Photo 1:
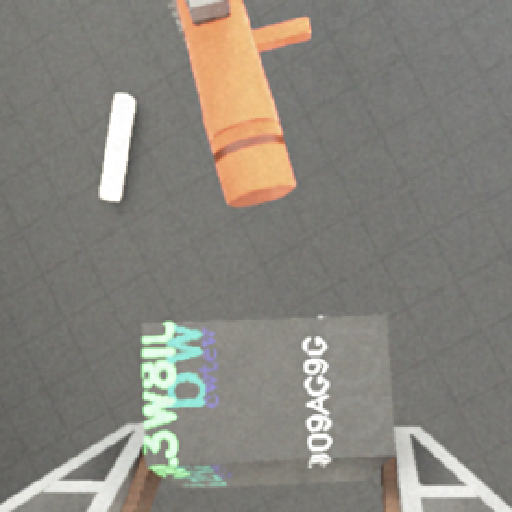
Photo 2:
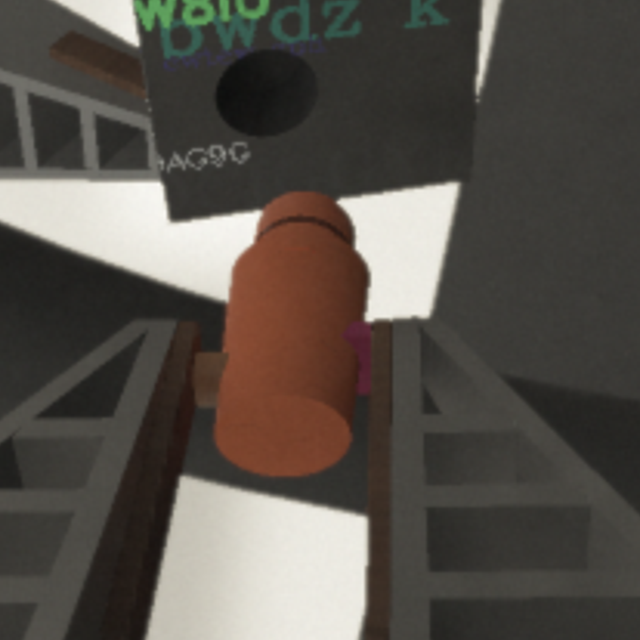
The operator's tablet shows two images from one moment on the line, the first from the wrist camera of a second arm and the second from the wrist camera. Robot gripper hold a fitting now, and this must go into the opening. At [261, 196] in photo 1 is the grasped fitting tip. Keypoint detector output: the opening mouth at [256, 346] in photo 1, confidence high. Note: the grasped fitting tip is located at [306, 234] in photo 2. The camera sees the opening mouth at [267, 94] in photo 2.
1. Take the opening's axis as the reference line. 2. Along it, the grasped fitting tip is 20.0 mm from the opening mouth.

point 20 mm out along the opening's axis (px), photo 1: [250, 196]
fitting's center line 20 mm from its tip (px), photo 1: [219, 39]
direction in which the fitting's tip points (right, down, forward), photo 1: [0.26, 0.96, 0.12]
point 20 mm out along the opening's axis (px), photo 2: [303, 222]
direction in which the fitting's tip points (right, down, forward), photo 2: [0.00, -0.57, 0.82]
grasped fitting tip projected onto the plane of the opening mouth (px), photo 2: [269, 106]
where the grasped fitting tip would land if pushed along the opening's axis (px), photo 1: [267, 345]
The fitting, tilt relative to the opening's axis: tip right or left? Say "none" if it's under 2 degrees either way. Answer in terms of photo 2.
right
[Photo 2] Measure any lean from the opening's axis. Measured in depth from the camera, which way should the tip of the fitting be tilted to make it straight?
Toward the camera
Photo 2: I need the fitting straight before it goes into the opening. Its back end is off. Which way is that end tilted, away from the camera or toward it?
Toward the camera.
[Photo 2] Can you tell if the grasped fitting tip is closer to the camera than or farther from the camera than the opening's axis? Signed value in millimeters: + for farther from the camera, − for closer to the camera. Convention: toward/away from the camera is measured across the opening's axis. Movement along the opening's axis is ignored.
1.4
